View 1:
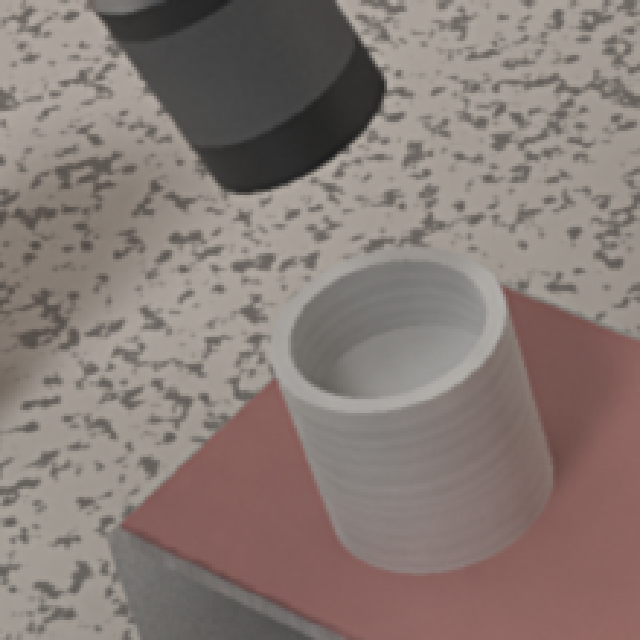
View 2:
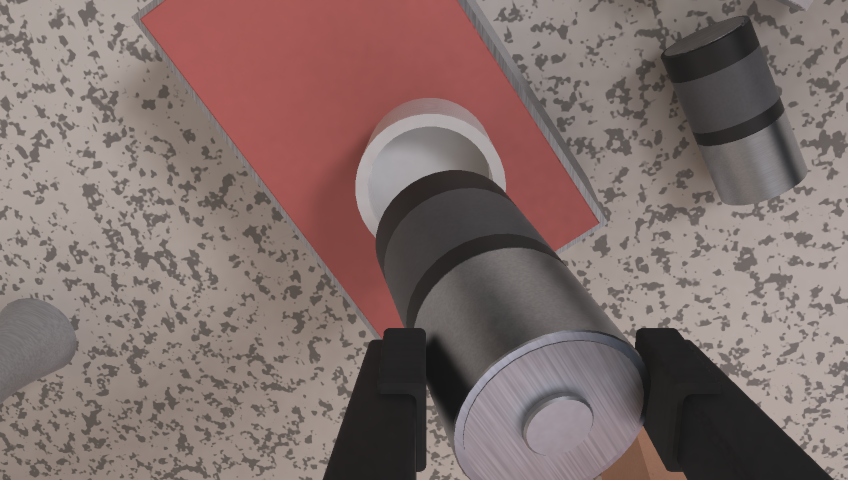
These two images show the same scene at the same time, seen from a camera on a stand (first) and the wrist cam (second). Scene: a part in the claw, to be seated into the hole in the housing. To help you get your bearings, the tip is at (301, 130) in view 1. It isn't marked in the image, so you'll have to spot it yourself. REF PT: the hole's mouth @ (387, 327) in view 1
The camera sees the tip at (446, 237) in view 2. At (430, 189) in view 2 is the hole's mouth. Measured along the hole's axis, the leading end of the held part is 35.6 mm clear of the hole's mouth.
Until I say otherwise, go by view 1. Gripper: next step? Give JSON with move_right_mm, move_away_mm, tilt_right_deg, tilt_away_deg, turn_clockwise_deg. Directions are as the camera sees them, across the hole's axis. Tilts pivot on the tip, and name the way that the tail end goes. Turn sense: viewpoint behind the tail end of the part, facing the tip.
{"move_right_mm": 2.6, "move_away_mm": -0.5, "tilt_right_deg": 14, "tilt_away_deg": -10, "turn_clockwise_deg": 0}
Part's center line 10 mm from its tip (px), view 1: (259, 69)
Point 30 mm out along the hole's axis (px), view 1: (332, 160)
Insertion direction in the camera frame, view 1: [0.12, 0.64, 0.76]
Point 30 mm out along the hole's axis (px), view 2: (431, 225)
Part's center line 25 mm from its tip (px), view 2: (491, 311)
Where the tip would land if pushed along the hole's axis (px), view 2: (442, 192)
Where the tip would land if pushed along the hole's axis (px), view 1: (369, 331)
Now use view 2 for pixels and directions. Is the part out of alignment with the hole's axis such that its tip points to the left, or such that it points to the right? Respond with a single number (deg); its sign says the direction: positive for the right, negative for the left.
-13.9
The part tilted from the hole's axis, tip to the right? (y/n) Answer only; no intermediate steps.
No
